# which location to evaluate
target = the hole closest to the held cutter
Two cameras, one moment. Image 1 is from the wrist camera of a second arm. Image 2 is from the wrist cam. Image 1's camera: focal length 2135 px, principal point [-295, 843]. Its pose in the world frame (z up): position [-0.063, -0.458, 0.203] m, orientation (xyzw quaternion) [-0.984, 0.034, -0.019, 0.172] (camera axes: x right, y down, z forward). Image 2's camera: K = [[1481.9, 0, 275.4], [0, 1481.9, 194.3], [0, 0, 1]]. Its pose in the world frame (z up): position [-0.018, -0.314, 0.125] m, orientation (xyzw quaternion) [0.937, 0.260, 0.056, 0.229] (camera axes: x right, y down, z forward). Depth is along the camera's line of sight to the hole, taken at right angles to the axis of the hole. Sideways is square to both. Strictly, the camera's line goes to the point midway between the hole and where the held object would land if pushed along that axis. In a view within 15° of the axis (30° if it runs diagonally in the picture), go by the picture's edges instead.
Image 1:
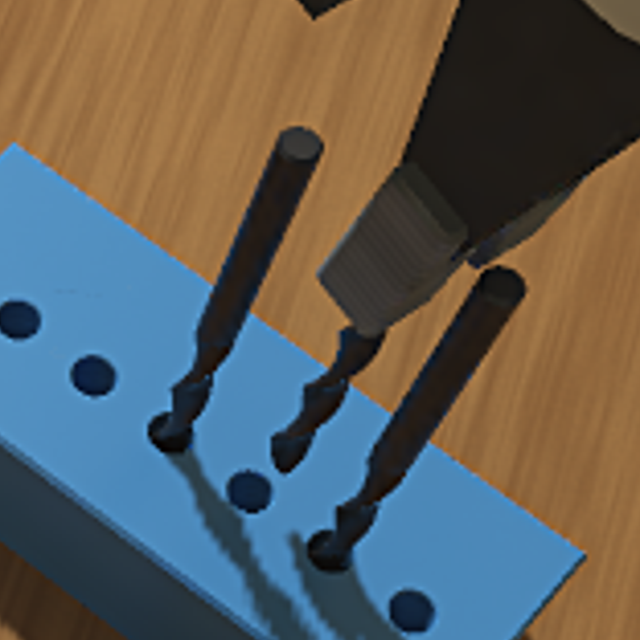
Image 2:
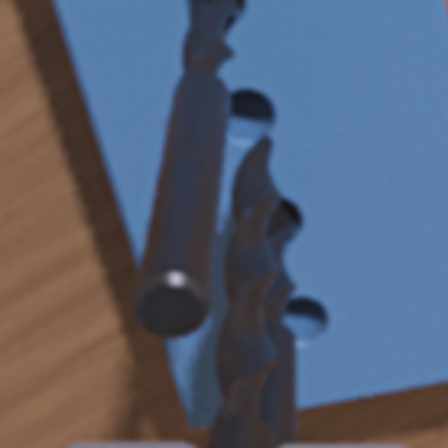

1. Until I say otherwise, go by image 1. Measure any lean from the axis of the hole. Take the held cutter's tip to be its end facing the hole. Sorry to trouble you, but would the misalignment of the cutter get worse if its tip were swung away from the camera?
Yes
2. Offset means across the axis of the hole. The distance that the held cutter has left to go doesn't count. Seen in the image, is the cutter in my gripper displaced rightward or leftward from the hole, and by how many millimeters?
Rightward, 0.9 mm
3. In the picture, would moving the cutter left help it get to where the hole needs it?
Yes
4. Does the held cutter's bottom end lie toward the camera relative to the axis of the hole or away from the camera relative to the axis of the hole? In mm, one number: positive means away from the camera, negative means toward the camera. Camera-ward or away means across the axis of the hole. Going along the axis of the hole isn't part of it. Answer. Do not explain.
0.9
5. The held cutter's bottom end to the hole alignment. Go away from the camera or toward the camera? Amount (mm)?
0.9 mm toward
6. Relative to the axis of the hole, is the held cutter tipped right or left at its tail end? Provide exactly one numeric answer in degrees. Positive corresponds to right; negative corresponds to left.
3
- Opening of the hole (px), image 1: [250, 491]
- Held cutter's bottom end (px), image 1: [280, 457]
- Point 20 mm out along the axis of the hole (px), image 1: [309, 383]
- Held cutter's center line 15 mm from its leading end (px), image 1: [332, 381]
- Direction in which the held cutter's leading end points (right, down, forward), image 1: [-0.05, 0.29, 0.96]
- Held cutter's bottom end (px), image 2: [259, 155]
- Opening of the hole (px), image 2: [246, 116]
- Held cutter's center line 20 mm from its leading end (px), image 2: [249, 305]
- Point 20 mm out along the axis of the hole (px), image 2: [236, 236]
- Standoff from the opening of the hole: 6.2 mm
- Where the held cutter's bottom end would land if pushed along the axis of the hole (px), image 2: [261, 121]
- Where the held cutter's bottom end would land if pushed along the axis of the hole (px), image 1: [262, 489]
